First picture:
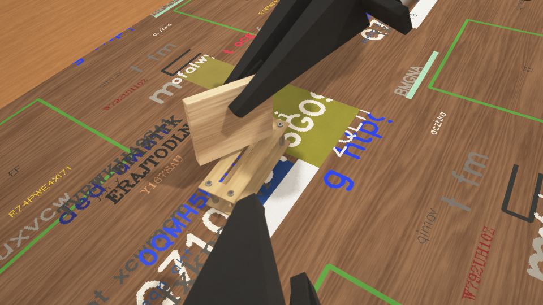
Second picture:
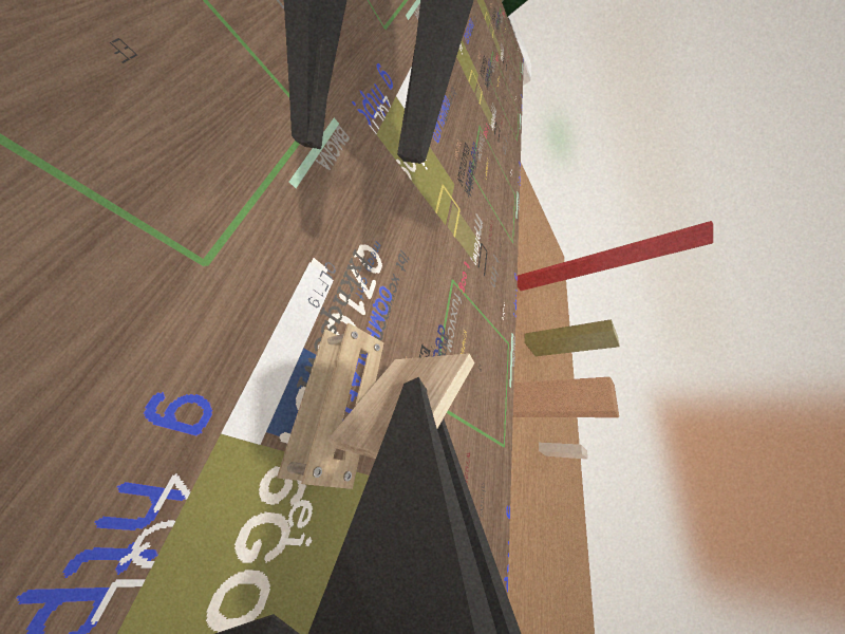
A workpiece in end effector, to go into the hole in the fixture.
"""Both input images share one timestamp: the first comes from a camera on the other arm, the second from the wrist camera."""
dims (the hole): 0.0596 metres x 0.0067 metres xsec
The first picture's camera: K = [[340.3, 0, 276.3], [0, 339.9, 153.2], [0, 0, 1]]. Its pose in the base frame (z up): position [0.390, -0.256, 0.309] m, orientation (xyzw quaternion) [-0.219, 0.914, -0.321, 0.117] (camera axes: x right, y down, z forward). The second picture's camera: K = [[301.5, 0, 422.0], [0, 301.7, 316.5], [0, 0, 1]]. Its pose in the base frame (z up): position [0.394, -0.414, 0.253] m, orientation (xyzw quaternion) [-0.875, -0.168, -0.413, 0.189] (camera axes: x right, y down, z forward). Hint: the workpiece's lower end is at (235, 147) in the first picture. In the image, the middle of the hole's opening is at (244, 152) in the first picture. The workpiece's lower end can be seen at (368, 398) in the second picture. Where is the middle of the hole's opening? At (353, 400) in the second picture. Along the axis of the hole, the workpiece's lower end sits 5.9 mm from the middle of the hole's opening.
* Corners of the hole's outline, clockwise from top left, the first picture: (260, 125), (267, 127), (225, 184), (217, 180)
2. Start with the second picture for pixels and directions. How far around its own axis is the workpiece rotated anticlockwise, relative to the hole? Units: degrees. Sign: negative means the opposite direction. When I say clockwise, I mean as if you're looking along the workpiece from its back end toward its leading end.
-29
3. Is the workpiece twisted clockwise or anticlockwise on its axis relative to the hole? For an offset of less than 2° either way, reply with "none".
Clockwise
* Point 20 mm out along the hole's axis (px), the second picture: (378, 399)
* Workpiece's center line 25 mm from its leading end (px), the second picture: (398, 400)
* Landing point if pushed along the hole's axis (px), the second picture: (361, 399)
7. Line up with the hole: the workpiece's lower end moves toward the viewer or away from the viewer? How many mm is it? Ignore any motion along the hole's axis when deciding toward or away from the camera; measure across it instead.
5.4 mm toward
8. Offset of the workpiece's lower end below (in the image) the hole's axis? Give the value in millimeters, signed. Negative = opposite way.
-0.4
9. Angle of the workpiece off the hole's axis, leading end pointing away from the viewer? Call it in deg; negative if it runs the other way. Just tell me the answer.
+5
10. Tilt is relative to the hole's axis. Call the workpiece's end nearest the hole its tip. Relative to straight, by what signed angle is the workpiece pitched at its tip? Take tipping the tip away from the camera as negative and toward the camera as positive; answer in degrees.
-5°
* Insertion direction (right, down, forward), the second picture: [-0.79, 0.19, 0.59]
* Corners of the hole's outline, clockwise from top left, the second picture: (361, 348), (369, 352), (344, 460), (333, 458)
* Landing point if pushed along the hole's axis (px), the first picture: (237, 152)
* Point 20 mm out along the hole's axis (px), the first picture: (240, 134)
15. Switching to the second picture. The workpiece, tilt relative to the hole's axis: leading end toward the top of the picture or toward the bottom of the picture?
Up
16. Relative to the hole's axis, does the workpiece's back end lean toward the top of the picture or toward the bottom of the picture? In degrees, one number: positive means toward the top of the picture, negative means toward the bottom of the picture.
-3
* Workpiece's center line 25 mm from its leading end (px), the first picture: (233, 122)
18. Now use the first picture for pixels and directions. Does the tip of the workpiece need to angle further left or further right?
Further right
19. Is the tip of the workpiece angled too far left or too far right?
Too far left
